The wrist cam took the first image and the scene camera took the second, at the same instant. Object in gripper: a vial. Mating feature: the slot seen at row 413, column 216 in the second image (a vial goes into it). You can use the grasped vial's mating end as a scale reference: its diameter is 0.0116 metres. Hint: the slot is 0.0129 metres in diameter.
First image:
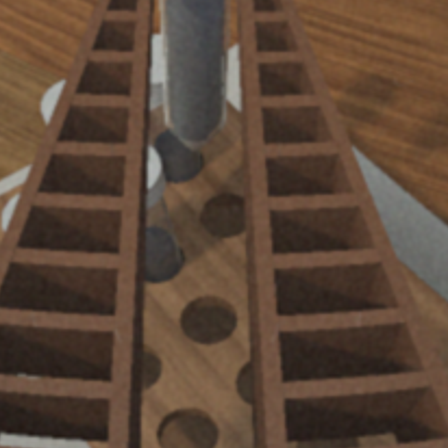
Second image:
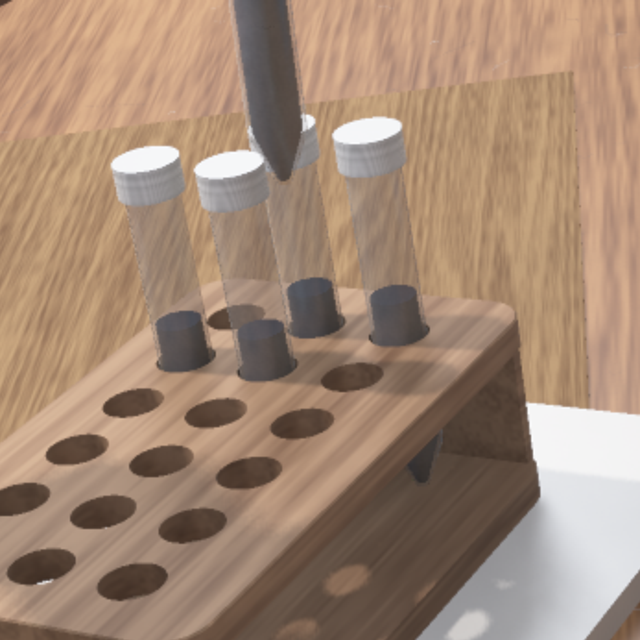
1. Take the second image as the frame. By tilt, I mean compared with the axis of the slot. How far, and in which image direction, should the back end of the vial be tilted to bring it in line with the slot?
2° to the left

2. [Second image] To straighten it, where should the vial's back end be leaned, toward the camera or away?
It should be leaned away from the camera.

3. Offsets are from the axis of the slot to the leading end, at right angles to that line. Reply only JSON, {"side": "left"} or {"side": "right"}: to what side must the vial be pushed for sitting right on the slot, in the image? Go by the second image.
{"side": "left"}

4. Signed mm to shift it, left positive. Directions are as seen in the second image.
22 mm

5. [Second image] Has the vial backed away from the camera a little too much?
Yes

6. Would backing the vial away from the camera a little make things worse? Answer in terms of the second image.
Yes
